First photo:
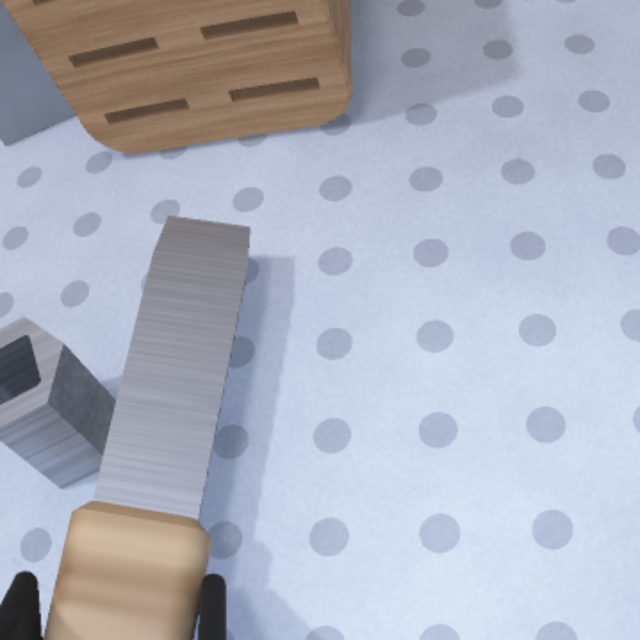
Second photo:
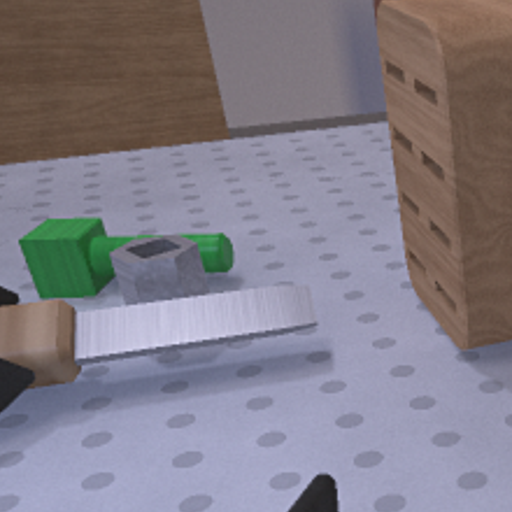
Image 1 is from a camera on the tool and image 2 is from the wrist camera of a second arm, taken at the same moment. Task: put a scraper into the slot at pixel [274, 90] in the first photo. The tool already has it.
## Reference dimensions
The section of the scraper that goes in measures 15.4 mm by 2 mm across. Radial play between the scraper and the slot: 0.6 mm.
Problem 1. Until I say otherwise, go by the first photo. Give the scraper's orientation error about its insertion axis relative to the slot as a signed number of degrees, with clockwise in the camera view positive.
18°

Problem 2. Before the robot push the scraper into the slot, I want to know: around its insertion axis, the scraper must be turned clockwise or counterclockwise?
Counterclockwise

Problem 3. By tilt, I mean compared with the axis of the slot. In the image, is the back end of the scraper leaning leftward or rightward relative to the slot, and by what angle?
Leftward, 5°

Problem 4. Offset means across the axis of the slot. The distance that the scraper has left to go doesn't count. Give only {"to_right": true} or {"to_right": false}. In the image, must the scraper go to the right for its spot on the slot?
{"to_right": true}

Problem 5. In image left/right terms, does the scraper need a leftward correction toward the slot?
No

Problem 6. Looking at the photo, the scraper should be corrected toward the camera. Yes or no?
Yes

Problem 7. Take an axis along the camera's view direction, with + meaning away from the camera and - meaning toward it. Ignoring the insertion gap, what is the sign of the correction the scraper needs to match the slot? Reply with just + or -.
-

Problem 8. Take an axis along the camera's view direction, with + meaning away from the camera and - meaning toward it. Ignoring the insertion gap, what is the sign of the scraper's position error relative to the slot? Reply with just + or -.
+

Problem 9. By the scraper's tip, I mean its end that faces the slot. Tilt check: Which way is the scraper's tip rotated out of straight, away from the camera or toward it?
The tip is rotated 2° toward the camera.

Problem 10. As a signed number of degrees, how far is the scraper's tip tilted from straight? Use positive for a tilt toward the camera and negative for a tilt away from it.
+2°
